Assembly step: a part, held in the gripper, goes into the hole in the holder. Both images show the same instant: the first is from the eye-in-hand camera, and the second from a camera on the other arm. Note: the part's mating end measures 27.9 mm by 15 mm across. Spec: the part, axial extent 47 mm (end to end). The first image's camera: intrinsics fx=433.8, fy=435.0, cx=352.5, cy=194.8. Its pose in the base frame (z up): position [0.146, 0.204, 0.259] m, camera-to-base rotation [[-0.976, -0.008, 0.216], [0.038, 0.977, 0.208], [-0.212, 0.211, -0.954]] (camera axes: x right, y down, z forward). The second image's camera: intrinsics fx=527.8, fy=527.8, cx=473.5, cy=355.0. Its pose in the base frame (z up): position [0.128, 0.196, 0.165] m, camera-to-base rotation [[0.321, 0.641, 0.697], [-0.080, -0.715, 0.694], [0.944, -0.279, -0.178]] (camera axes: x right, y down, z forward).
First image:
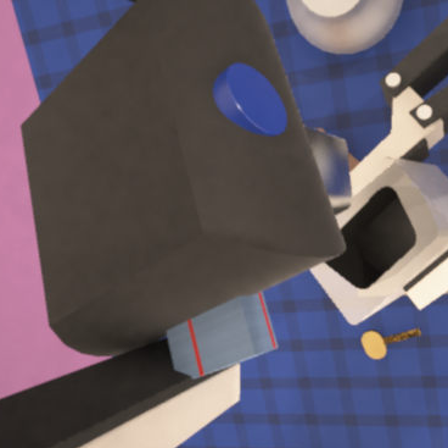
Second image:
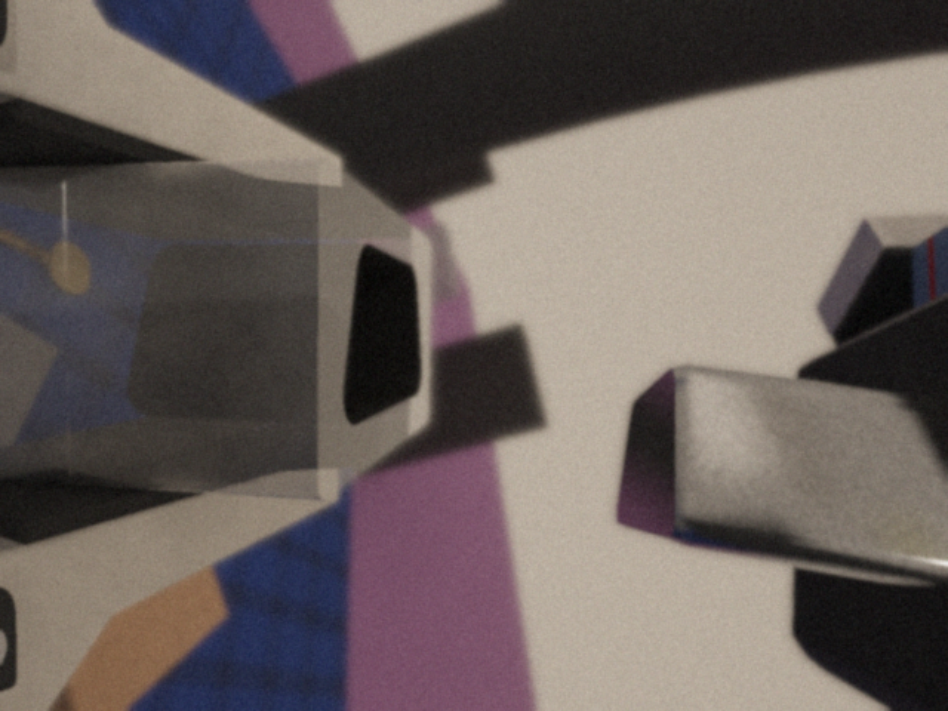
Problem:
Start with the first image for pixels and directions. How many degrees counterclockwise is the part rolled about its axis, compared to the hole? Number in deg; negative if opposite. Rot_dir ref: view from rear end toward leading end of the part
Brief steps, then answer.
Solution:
Across its leading end, its midline runs from x=299, y=167 to x=318, y=224
Matched to the hole, that would run from x=292, y=172 to x=325, y=219
So it's rolled about 18° clockwise
Final answer: -18
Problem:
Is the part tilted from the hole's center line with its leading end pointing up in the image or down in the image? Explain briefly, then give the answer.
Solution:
Leading end at x=308, y=195
30 mm back along its center line: x=200, y=181
If it were straight, that would be at x=210, y=197
The difference has a component of 17.8 px up in the image
At about 6.07 px/mm, that's 17.8 / 6.07 = 2.9 mm
Its rear end leans asin(2.9 / 30) = 6° that way, so its leading end points down in the image
Final answer: down
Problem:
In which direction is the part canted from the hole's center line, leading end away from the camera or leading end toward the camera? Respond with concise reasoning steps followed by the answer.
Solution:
Leading end at x=308, y=195
30 mm back along its center line: x=200, y=181
If it were straight, that would be at x=210, y=197
The difference has a component of 8.5 px away from the camera
At about 4.58 px/mm, that's 8.5 / 4.58 = 1.9 mm
Its rear end leans asin(1.9 / 30) = 4° that way, so its leading end points toward the camera
Final answer: toward
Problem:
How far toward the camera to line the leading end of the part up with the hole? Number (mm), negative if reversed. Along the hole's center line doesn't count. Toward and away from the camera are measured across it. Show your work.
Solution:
The first image: leading end at x=308, y=195, hole at x=370, y=242
The second image: leading end at x=643, y=455, hole at x=392, y=332
Let g be the gap along the axis, d the offset away from the first image's camera, and s the offset downward in the first image
s ≈ -13.9 mm
In the first image it looks 10.5 mm out along the axis: 0.42 g + 0.9 d + 0.12 s = 10.5
In the second image it looks 24.8 mm out along the axis: 0.96 g + 0.24 d + 0.16 s = 24.8
Solving: g = 28.0 mm, d = 0.4 mm
Final answer: 0.4
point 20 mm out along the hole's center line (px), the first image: x=336, y=252
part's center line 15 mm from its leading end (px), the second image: x=803, y=481
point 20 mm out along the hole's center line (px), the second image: x=561, y=335
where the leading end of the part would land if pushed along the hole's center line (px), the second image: x=371, y=442
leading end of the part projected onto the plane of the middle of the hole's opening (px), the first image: x=361, y=193
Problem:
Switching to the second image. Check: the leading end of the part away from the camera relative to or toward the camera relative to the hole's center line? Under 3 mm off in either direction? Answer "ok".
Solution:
toward
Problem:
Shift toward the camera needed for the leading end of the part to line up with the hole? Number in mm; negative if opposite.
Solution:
-6.1
